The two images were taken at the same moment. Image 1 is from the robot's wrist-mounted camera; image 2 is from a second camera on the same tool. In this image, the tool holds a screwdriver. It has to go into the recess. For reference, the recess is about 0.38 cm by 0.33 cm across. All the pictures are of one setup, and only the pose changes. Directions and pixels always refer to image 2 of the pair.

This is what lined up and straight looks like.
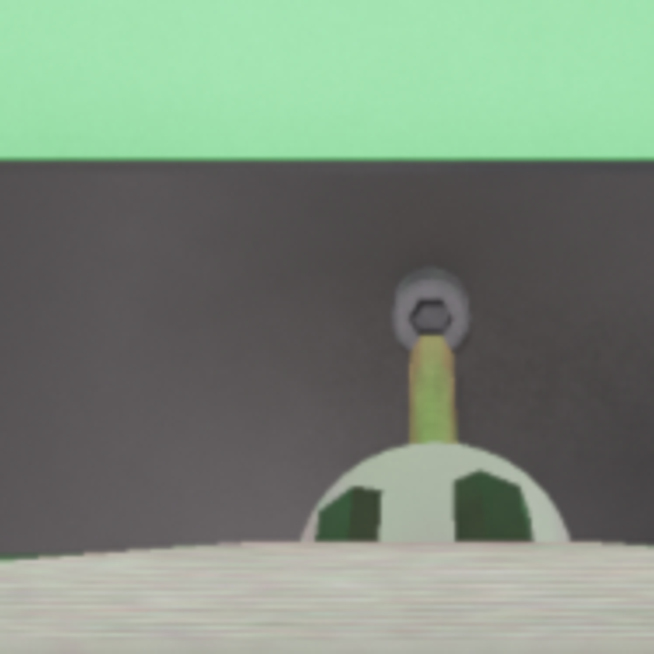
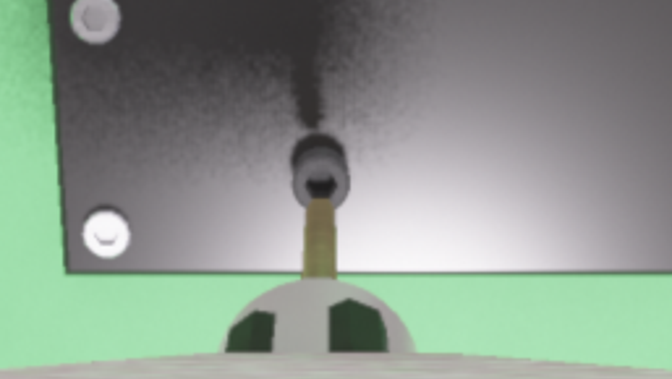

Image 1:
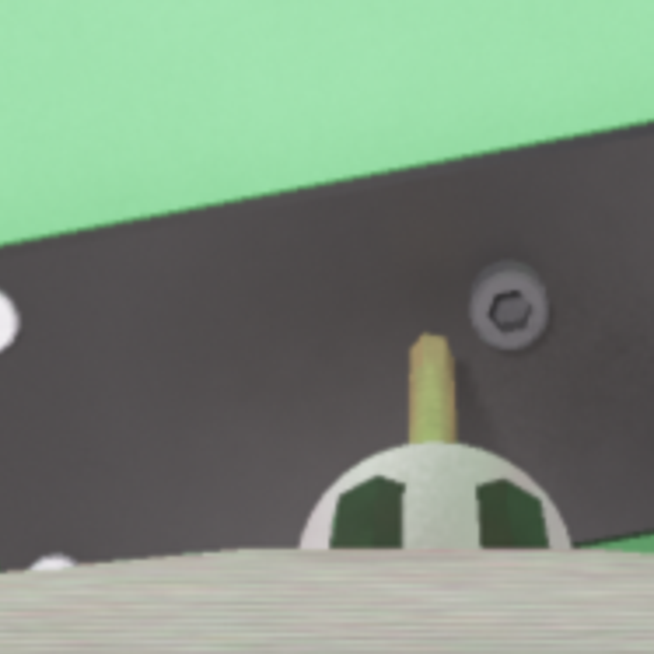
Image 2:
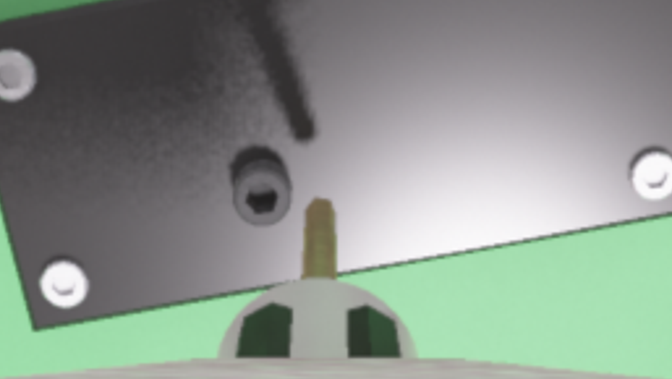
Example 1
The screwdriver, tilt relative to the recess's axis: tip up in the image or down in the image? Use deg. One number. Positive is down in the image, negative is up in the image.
0

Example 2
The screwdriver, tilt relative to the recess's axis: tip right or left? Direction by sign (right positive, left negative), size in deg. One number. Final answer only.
0

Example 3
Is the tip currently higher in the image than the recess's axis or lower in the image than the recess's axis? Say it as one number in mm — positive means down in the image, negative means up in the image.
-1.1
